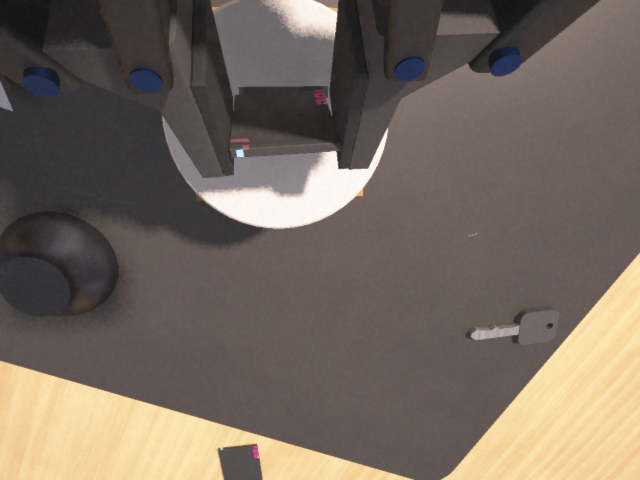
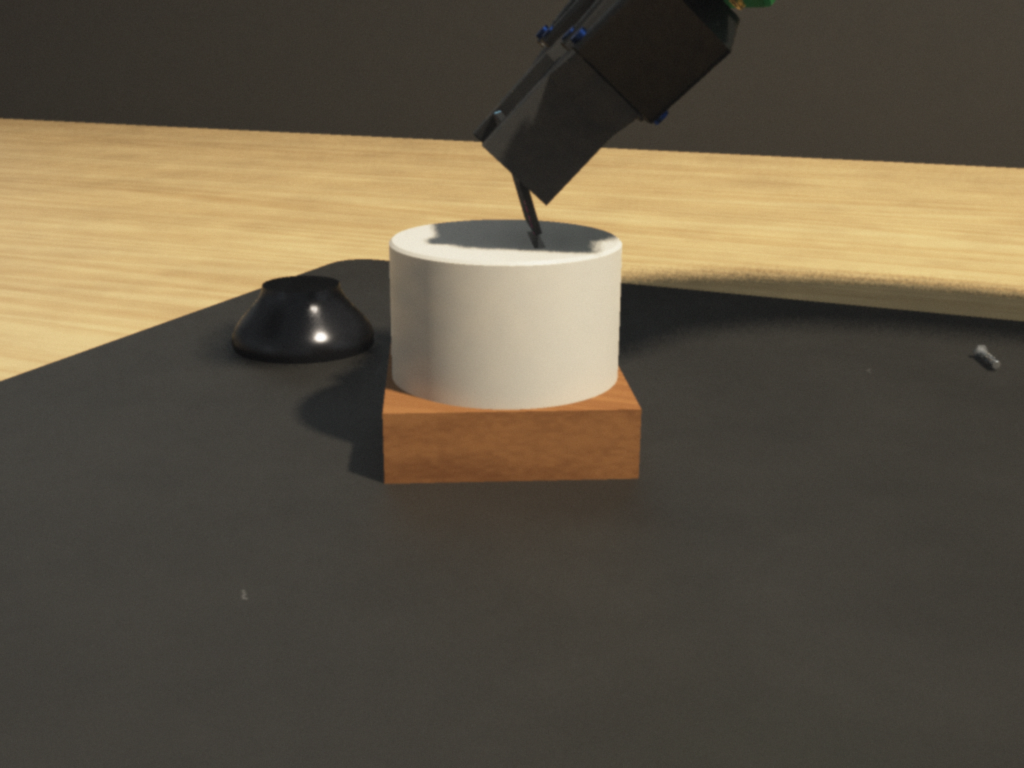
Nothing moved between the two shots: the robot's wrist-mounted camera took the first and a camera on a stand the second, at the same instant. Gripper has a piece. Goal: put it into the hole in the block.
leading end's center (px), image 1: (279, 96)
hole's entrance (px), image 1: (283, 92)
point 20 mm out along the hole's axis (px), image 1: (285, 96)
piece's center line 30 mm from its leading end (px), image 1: (286, 146)
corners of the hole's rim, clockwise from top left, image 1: (238, 86), (328, 86), (327, 98), (239, 99)
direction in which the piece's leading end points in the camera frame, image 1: [-0.11, -0.64, 0.76]
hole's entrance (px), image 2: (536, 239)
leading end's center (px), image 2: (533, 226)
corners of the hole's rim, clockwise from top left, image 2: (526, 231), (538, 231), (546, 248), (534, 248)
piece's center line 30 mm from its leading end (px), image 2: (503, 123)
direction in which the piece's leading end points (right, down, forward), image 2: [0.28, 0.90, 0.34]
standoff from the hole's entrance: 3.6 mm
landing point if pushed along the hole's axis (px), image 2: (533, 238)
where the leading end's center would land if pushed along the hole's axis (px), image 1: (279, 95)
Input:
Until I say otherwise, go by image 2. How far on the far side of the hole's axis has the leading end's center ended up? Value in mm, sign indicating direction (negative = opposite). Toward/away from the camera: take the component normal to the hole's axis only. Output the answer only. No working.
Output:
1.3
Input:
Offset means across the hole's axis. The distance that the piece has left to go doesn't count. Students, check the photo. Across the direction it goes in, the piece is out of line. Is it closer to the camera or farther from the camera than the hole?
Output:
Farther
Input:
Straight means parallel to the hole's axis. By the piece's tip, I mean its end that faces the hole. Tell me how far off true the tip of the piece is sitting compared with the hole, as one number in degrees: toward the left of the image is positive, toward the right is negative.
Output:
-16.7°
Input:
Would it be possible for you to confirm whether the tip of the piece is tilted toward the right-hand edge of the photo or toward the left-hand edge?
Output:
It is tilted toward the right-hand edge.
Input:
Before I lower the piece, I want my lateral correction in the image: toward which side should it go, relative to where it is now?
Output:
The right.
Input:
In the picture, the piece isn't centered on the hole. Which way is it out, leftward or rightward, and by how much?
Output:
Leftward, 0.9 mm
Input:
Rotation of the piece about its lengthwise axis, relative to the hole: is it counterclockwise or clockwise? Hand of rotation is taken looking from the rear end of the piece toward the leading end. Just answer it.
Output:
counterclockwise
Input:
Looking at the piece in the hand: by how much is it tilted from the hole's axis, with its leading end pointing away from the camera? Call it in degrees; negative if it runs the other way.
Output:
3.5
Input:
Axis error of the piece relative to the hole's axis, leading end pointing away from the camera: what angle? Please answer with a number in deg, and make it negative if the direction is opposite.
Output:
3.5
